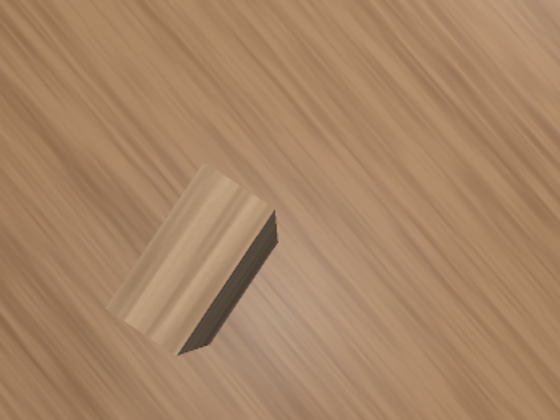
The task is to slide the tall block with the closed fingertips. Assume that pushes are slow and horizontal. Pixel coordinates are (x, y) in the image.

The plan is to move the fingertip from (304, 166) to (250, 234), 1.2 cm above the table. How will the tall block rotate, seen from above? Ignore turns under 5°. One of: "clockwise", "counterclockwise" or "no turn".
no turn
